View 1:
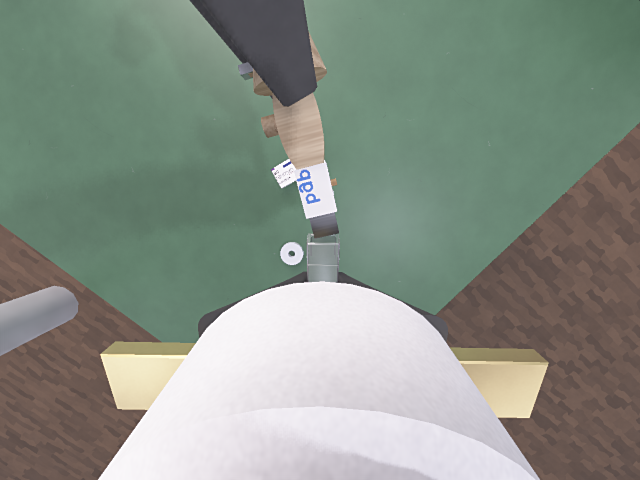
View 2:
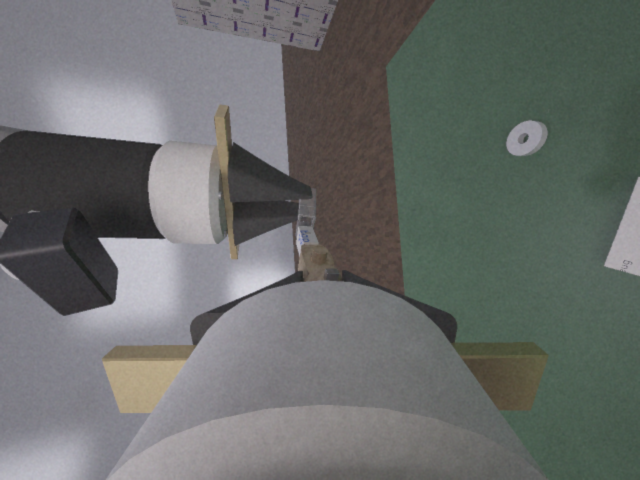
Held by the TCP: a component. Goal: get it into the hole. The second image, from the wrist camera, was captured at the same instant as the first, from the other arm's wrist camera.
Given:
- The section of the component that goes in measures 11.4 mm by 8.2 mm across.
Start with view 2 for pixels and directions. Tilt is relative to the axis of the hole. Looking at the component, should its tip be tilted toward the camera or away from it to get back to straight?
toward
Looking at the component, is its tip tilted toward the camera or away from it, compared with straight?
away
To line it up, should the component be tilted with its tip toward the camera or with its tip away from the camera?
Tilt it 14° with its tip toward the camera.
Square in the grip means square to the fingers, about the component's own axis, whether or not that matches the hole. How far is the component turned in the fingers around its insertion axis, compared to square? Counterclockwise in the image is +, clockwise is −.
-10°
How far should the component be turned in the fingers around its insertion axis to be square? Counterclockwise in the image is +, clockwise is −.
10°
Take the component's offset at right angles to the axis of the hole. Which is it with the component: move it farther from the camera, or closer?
Move it closer to the camera, 1.5 mm.
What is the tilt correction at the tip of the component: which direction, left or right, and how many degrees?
Right, 11°
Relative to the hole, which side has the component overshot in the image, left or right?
Left
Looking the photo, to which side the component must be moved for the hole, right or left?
Right
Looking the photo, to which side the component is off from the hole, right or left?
Left
